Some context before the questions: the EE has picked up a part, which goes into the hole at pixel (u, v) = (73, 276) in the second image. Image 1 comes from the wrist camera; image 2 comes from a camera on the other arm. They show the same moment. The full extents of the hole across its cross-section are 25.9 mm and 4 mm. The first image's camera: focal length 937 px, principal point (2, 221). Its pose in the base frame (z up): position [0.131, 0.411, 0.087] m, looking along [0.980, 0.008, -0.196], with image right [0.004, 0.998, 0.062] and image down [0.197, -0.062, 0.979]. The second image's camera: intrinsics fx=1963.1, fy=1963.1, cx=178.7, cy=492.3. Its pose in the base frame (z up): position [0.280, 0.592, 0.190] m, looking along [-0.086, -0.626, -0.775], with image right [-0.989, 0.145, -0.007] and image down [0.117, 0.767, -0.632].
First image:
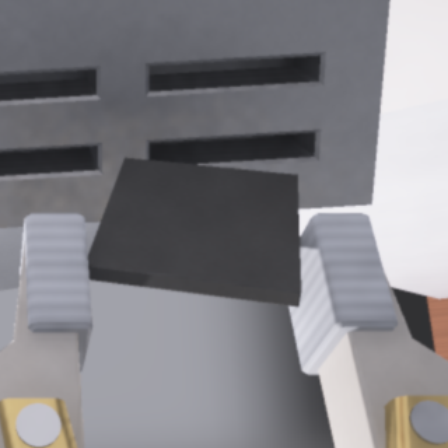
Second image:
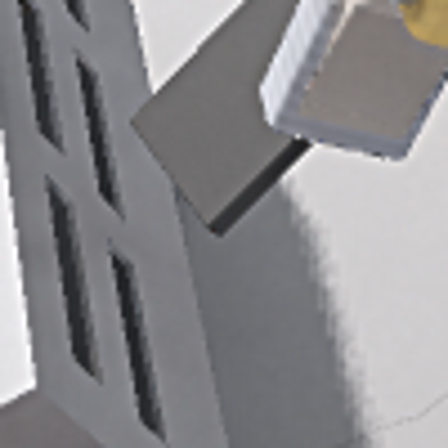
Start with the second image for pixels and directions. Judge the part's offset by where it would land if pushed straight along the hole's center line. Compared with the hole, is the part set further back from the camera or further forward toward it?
Further back
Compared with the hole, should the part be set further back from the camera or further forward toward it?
Further forward
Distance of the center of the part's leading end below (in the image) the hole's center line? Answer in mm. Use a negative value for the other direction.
-4
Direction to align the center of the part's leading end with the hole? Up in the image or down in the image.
down
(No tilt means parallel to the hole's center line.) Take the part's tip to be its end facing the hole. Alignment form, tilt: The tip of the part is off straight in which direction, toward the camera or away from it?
The tip is off straight by 9° toward the camera.
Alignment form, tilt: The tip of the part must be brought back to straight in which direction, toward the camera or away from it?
The tip must be brought back 9° away from the camera.
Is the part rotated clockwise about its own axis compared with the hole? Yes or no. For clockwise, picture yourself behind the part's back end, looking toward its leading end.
yes
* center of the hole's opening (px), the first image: (233, 150)
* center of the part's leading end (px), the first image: (208, 172)
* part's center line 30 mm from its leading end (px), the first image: (190, 277)
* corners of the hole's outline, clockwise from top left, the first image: (149, 143), (317, 133), (315, 157), (149, 168)
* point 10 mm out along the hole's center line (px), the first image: (251, 169)
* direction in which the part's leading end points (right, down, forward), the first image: [0.26, -0.44, 0.86]
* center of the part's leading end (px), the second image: (171, 177)
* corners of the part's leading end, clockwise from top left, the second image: (128, 121), (140, 132), (219, 238), (205, 227)
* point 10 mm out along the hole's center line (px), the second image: (154, 229)
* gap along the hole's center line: 13 mm
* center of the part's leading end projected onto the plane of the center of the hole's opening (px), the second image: (70, 236)
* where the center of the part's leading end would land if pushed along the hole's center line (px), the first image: (189, 147)
